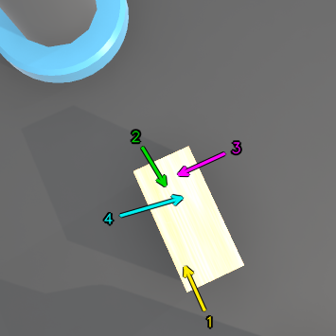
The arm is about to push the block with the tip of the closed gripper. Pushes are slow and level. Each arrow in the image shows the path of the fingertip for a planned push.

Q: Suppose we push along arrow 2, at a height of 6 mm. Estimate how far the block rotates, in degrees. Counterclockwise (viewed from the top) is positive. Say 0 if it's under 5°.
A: 0
